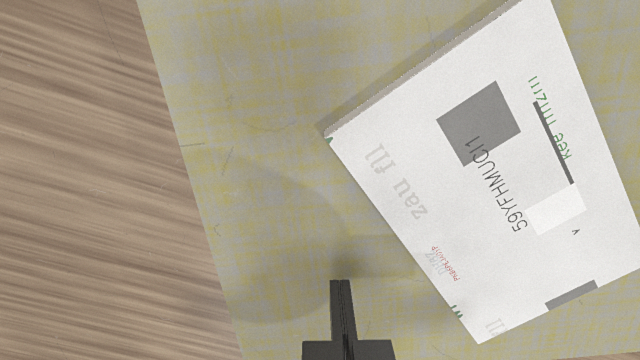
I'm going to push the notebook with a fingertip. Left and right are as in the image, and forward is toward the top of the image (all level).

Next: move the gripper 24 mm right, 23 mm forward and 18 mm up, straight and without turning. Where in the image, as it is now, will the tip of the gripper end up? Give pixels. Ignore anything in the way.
(405, 277)

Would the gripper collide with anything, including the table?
No
